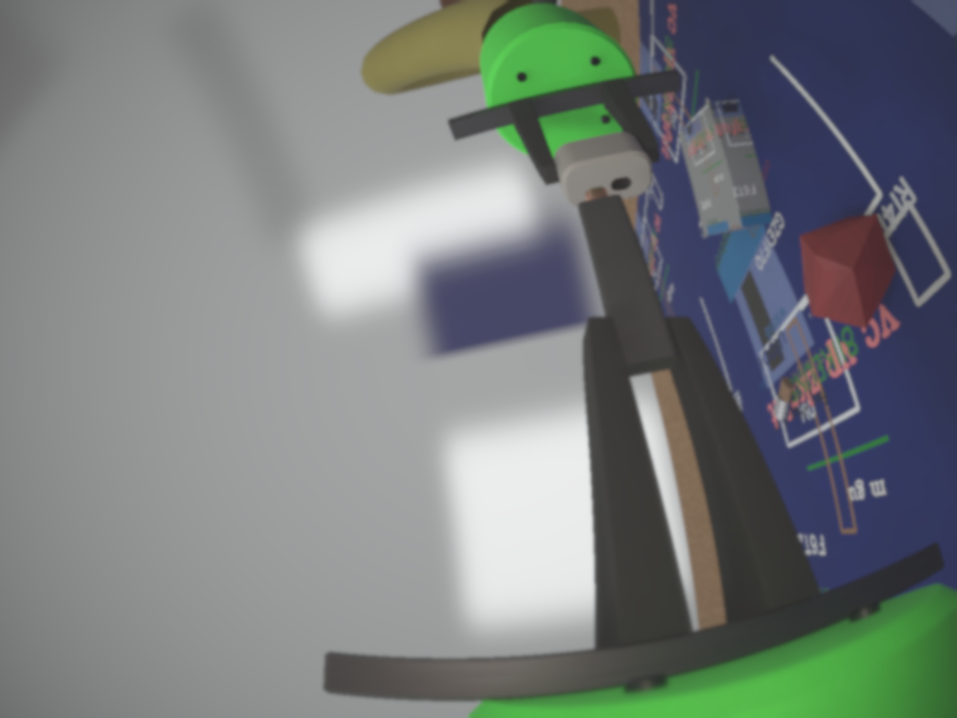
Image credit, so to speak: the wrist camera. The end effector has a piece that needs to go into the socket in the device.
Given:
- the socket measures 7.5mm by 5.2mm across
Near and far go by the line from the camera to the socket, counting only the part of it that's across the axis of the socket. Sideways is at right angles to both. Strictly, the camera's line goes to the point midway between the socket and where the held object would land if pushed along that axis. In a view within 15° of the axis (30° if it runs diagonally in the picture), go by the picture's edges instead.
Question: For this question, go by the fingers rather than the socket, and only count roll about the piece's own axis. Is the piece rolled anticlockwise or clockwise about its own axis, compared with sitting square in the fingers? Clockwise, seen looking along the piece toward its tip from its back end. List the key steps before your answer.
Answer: Across its tip, its midline runs from [585, 195] to [607, 190]
Square in the fingers, that would run from [585, 192] to [607, 193]
So it's rolled about 19° anticlockwise
Answer: Anticlockwise
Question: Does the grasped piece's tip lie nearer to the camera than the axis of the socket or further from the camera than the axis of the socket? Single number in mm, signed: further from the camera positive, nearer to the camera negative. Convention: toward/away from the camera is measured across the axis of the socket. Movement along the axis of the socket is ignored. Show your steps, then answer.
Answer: Tip at [596, 193], socket at [621, 183]
Gap along the axis ≈ 21.2 mm
Pushed straight in, it lands at [580, 158]
Its miss has a component of 40.5 px nearer to the camera
Scale that way ≈ 2.51 px/mm
Offset = 40.5 / 2.51 = 16.1 mm
Answer: -16.1
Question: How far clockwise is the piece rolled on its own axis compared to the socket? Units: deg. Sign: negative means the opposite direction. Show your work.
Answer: Across its tip, its midline runs from [585, 195] to [607, 190]
Matched to the socket, that would run from [585, 195] to [607, 191]
So it's rolled about 2° anticlockwise
Answer: -2
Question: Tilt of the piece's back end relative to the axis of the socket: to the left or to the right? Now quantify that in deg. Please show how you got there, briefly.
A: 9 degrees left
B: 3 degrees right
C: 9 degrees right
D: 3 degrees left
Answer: Tip at [596, 193]
50 mm back along its center line: [638, 329]
If it were straight, that would be at [648, 326]
The difference has a component of 11.2 px to the left
At about 4.68 px/mm, that's 11.2 / 4.68 = 2.4 mm
Its back end leans asin(2.4 / 50) = 3° that way, so its tip points to the right
Answer: D
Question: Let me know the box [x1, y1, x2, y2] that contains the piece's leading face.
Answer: [584, 186, 607, 200]
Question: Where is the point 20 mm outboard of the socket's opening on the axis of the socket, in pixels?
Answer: [638, 218]
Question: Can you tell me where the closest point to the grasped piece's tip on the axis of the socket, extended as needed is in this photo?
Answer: [639, 220]
